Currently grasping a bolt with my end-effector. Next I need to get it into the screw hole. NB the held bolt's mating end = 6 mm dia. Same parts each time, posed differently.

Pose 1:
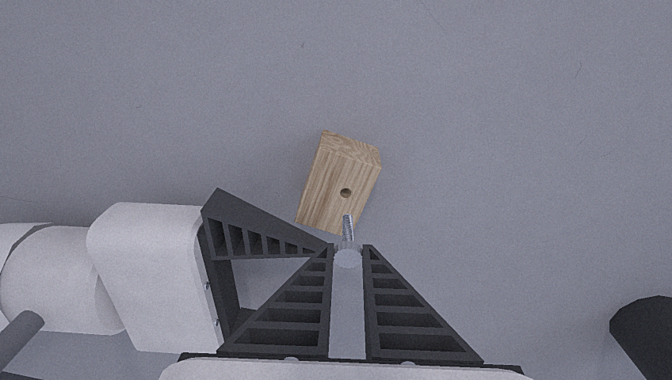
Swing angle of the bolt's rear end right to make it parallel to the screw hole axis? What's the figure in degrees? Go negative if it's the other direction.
-1
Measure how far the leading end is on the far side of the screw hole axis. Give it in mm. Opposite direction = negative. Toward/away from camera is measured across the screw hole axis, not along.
9.6

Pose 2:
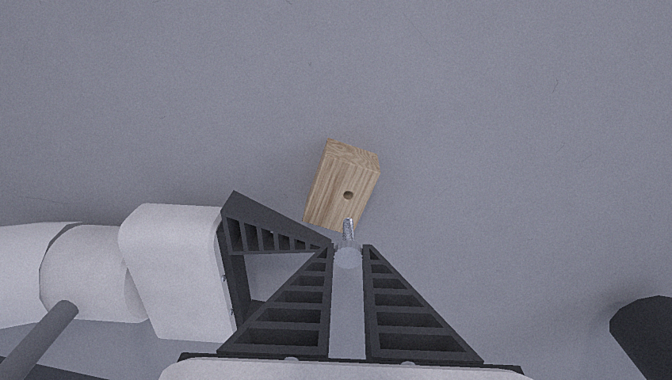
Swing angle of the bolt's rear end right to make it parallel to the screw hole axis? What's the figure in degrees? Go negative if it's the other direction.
0
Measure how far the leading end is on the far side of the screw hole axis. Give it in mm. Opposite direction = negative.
0.0

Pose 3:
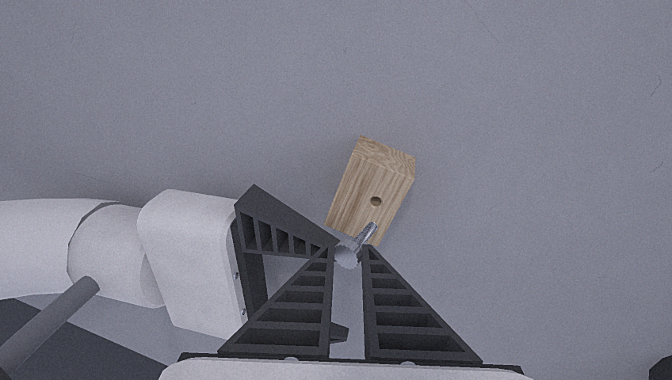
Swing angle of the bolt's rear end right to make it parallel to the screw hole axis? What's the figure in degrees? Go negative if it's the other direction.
19
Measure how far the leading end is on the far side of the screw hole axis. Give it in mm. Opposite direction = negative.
10.2

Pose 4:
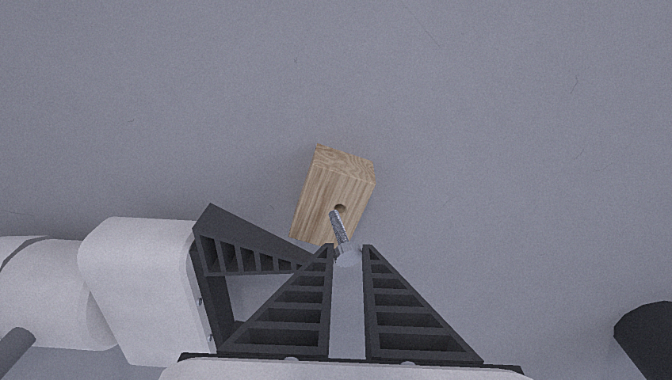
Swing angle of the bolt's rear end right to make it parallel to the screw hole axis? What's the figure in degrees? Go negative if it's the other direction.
-18
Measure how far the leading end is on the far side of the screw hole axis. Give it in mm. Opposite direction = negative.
-0.7
